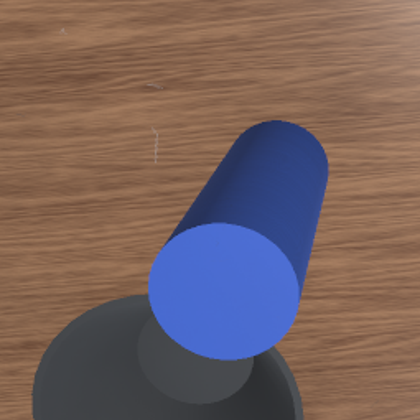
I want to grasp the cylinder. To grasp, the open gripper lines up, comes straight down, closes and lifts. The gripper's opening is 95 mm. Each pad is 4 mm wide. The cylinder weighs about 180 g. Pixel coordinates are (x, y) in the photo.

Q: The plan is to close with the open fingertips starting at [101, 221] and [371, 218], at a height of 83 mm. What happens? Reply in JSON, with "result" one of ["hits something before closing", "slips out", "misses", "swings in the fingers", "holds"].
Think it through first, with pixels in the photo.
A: Way in: clear.
The fingers overlap it by 36 mm from their tips.
Width at the pads: 43 mm
Once gripped, the pads press on it about 20° from head-on.
Weight: about 180 g
Center of mass: [256, 219], 10 mm horizontally from the middle of where it's gripped
The pads can hold that.
Answer: {"result": "holds"}
